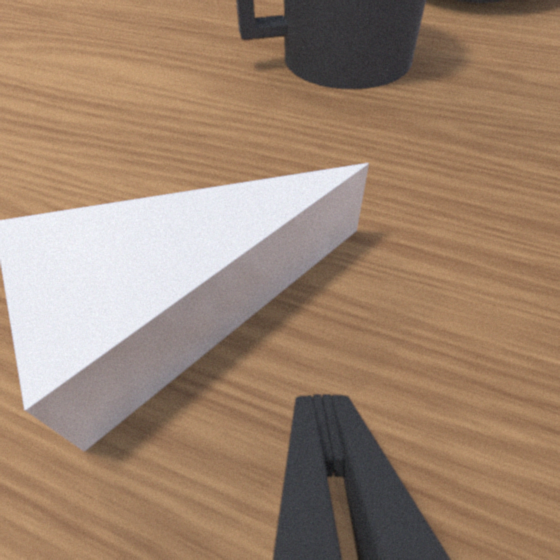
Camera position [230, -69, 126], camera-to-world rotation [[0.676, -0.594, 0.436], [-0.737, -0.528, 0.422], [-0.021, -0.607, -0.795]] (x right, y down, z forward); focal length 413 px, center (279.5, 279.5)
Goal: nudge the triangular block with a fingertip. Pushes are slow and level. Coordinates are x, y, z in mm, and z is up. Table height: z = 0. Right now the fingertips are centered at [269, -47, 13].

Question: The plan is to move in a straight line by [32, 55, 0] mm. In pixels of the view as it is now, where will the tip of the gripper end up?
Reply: [261, 243]

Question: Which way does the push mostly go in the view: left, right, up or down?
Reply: up

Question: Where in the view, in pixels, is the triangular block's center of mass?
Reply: [163, 280]

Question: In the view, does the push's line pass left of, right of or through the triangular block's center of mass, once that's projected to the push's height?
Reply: Right of it

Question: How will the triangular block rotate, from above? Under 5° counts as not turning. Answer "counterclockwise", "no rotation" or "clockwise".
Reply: counterclockwise

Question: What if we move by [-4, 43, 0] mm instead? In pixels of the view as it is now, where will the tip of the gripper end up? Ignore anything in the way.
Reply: [209, 323]

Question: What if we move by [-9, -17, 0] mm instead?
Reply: [352, 471]

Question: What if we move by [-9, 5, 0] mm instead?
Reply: [286, 414]

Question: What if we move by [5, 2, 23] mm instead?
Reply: [334, 349]

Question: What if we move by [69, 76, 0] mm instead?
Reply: [285, 170]
